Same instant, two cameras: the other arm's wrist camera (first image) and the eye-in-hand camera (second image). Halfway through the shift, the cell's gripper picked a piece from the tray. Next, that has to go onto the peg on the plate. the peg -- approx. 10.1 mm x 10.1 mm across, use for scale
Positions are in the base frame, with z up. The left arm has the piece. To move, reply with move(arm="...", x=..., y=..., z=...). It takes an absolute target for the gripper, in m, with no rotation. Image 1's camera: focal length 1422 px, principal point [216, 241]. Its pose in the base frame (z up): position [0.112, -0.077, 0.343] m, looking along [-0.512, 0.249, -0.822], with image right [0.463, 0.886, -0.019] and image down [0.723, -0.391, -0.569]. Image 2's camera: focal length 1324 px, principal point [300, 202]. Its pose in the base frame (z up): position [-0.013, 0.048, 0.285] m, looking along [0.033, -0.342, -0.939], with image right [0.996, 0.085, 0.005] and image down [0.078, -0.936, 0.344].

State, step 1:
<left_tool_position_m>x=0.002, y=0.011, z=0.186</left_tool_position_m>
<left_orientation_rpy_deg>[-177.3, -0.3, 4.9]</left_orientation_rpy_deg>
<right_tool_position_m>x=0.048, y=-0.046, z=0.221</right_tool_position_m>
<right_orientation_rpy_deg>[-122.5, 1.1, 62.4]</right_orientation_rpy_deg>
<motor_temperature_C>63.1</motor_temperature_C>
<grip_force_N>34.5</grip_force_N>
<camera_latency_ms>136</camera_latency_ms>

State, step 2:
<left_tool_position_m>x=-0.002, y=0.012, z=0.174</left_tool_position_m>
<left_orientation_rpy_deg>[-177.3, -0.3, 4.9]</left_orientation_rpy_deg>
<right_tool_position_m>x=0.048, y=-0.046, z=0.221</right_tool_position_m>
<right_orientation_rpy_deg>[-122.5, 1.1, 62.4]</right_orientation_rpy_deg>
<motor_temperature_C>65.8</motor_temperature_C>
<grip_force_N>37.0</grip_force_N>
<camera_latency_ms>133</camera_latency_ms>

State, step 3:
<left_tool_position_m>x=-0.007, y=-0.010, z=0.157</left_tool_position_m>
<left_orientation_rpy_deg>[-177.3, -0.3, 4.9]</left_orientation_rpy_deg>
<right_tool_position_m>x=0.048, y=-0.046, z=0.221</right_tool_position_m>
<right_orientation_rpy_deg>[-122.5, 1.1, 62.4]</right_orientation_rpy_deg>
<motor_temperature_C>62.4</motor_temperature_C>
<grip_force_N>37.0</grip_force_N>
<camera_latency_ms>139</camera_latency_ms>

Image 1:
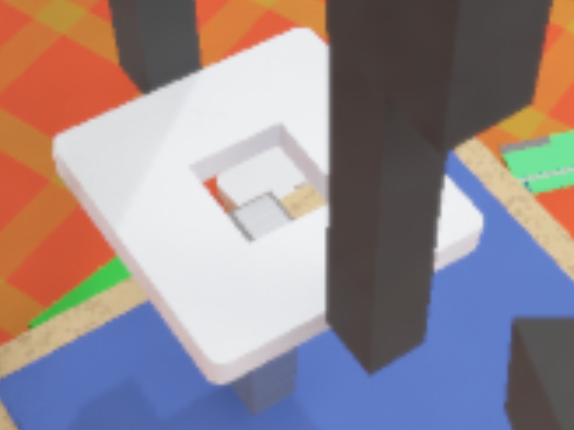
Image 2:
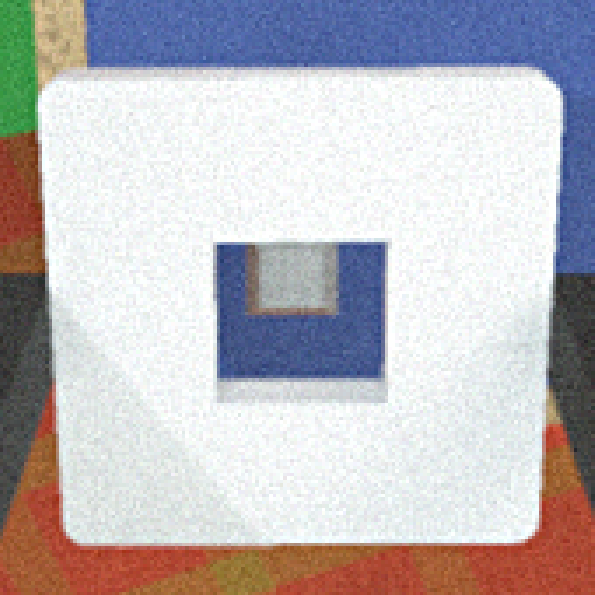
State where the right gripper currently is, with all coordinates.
x=0.048, y=-0.046, z=0.221
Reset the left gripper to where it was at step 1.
move(arm="left", x=0.002, y=0.011, z=0.186)
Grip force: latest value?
37.0 N
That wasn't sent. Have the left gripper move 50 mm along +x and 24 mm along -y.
move(arm="left", x=0.043, y=-0.034, z=0.157)
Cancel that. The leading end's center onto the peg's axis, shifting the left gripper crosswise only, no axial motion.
move(arm="left", x=-0.008, y=-0.010, z=0.157)
